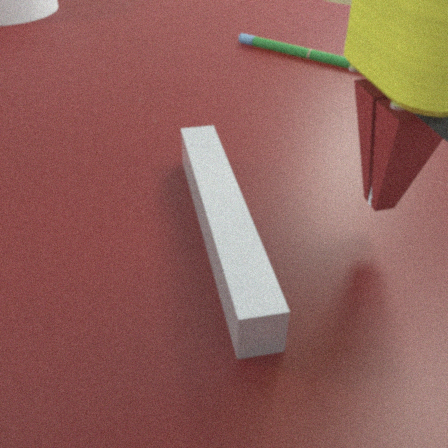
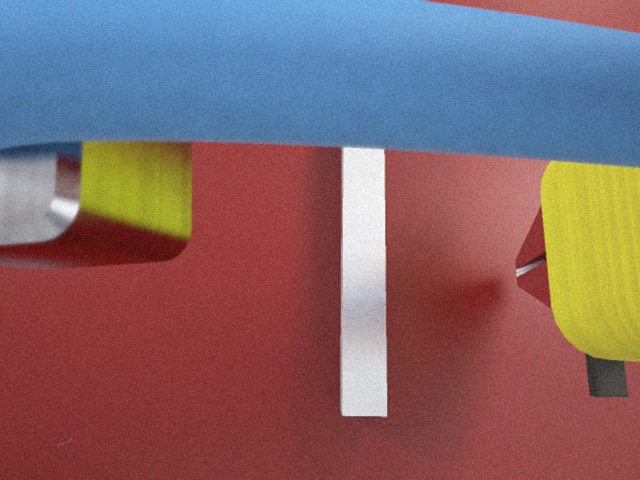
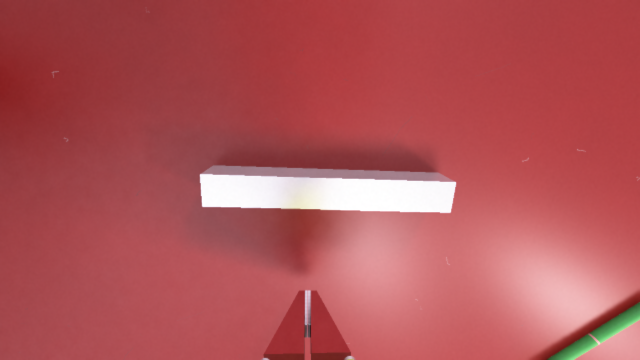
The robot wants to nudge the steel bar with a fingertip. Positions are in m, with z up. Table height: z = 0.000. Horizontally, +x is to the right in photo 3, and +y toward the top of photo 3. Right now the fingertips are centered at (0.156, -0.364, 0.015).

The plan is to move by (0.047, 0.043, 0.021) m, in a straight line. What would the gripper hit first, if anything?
Nothing
